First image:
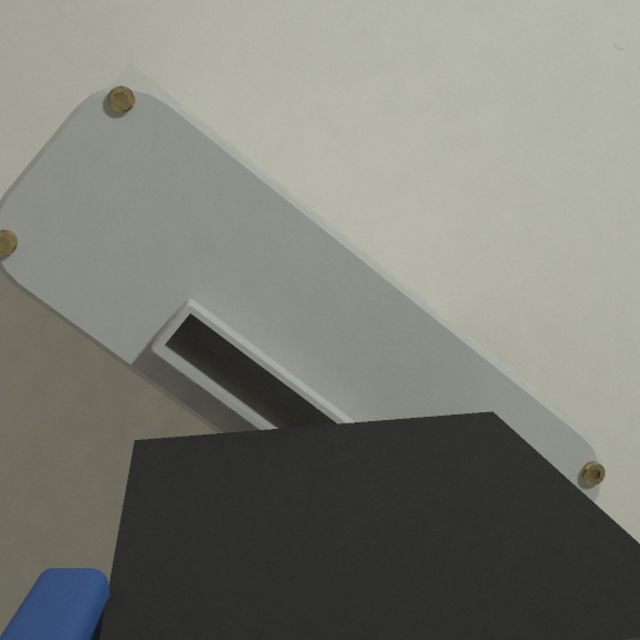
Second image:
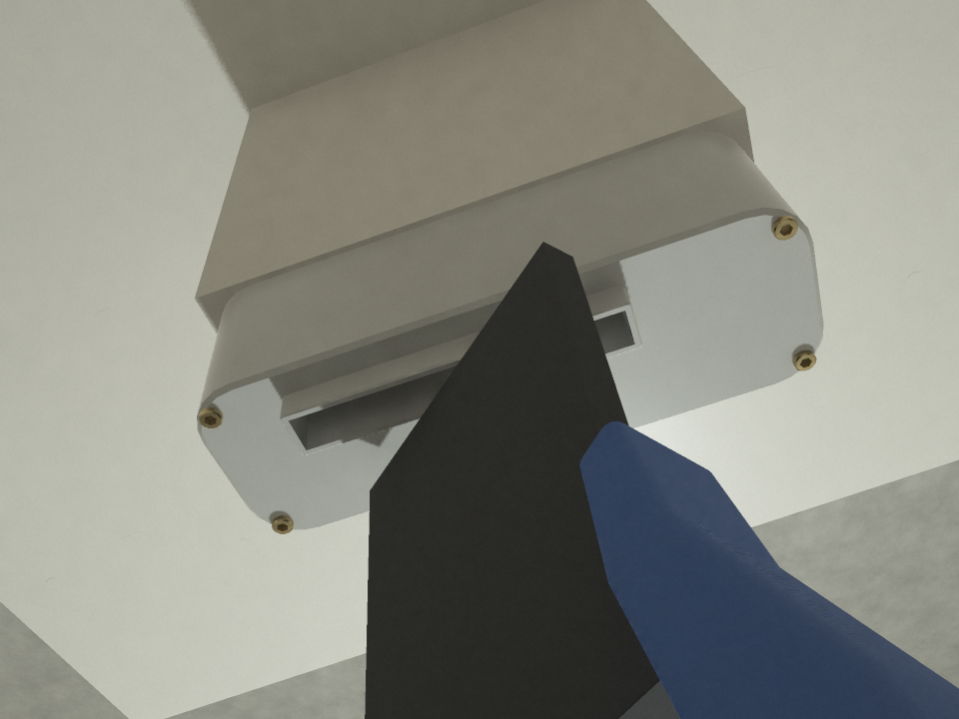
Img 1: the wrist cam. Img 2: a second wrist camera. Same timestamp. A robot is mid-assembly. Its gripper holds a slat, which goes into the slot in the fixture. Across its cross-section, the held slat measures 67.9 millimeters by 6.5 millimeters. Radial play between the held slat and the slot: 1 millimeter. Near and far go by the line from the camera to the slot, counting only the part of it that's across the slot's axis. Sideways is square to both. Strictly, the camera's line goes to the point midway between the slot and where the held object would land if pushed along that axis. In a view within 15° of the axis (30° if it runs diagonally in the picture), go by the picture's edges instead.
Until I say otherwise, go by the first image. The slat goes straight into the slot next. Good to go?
Not yet. Turn the slat 41° clockwise, as seen from its tail end. Then push it straight in.
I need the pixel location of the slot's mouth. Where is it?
x=323, y=441
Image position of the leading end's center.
x=320, y=441
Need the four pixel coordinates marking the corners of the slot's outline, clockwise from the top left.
x=190, y=313, x=474, y=526, x=447, y=560, x=160, y=349
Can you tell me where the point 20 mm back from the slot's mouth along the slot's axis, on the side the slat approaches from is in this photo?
x=337, y=474
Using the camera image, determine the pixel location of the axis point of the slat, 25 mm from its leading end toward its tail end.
x=339, y=485
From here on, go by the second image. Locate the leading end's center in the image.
x=463, y=382
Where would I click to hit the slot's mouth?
x=460, y=382
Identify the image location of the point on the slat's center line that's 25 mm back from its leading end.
x=472, y=468
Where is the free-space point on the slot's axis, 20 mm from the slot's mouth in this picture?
x=469, y=449
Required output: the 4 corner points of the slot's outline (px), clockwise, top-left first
x=288, y=420, x=625, y=310, x=635, y=344, x=306, y=450
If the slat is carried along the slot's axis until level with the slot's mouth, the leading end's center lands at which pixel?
x=462, y=380
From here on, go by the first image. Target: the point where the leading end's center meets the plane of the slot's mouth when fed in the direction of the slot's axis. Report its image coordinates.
x=320, y=440
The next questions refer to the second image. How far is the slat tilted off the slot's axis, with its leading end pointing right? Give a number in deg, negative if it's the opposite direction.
1
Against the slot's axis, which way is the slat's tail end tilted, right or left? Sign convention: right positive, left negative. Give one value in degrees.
-1
